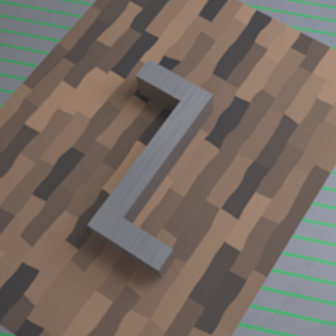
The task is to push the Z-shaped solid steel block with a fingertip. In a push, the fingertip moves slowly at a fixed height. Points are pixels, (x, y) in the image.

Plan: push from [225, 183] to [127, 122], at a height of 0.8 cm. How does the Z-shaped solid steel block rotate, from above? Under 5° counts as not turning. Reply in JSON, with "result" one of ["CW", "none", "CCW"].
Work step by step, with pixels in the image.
In the image, it goes mostly left.
The center of mass is at [155, 164].
The push's line passes above the center of mass.
Pushing left, above the center of mass, turns it counterclockwise.
Answer: {"result": "CCW"}
